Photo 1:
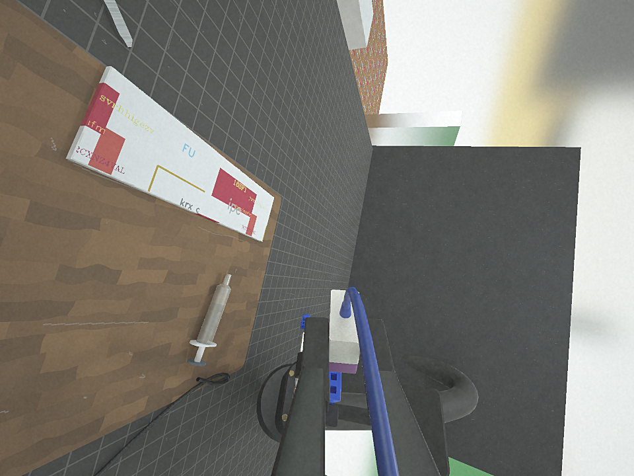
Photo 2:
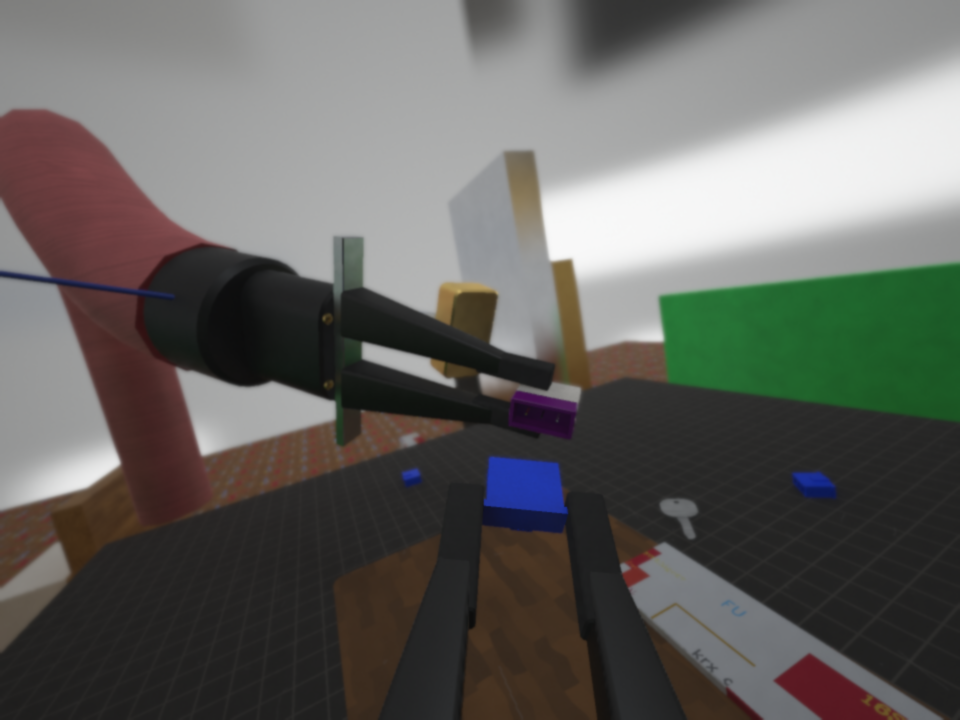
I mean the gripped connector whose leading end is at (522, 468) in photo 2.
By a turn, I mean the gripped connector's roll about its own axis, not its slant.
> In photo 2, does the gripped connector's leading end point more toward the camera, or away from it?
away
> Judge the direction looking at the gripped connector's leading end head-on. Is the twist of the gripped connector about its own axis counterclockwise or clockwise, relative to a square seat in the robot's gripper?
counterclockwise
